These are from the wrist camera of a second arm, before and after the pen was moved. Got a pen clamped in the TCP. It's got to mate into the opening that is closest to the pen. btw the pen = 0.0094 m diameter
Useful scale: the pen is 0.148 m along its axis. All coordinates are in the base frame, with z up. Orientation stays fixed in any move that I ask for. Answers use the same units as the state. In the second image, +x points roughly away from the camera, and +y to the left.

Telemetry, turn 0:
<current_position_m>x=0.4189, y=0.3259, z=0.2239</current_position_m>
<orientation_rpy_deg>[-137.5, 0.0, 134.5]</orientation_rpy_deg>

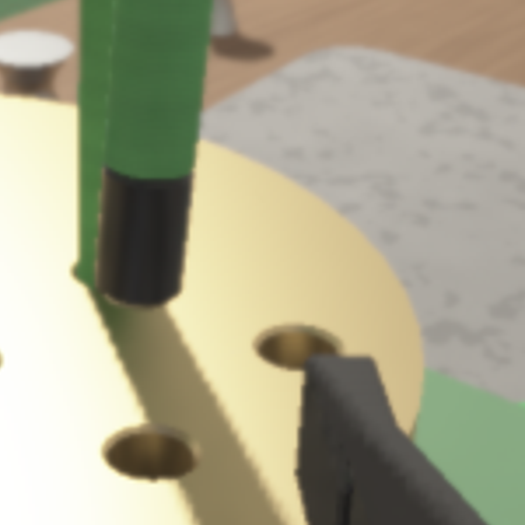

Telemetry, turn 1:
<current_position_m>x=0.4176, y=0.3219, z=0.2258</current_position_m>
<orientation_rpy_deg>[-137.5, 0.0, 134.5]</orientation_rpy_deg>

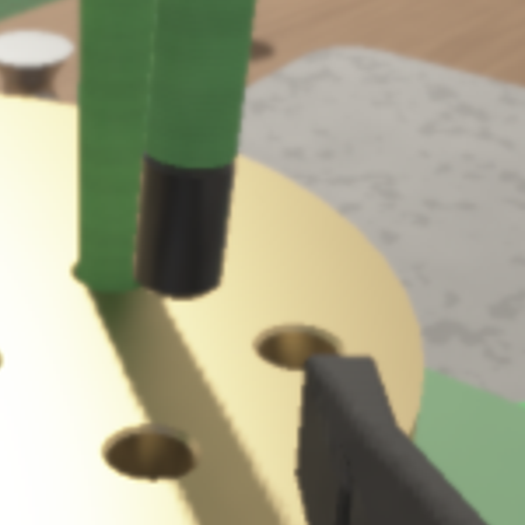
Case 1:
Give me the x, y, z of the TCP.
x=0.4176, y=0.3219, z=0.2258
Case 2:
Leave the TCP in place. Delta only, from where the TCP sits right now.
x=0.0000, y=0.0000, z=0.0000
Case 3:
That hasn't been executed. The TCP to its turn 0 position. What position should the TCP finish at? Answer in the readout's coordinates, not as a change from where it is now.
x=0.4189, y=0.3259, z=0.2239
